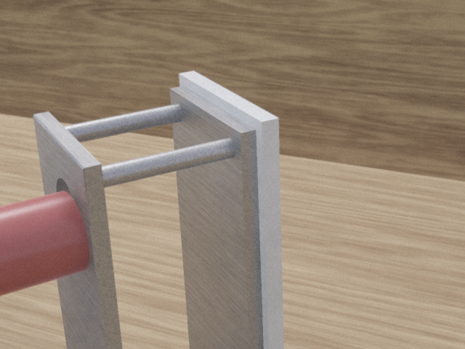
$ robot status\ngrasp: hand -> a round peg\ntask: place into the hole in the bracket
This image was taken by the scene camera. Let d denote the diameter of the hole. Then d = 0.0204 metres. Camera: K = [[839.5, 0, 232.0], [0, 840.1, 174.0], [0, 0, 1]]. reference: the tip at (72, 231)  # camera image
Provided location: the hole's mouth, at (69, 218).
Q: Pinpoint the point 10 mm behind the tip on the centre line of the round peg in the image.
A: (32, 242)

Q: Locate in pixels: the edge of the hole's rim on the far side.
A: (60, 220)

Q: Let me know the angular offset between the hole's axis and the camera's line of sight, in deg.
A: 78

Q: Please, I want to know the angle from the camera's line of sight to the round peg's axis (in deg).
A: 73

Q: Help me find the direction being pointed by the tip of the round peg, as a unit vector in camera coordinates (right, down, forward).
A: [0.85, -0.23, 0.48]

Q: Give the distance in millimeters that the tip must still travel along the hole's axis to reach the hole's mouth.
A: 1 mm

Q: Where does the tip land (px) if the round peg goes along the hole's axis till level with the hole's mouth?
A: (76, 230)

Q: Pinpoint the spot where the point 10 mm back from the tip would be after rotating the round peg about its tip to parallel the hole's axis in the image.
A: (31, 241)

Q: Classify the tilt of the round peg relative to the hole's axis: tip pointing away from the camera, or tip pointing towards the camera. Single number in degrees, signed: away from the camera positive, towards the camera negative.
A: 5

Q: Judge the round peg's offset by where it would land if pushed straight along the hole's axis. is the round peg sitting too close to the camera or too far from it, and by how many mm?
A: too close to the camera, 5 mm

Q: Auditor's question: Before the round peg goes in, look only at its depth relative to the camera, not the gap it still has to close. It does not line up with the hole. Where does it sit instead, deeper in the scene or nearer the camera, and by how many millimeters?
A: Nearer the camera, 5 mm
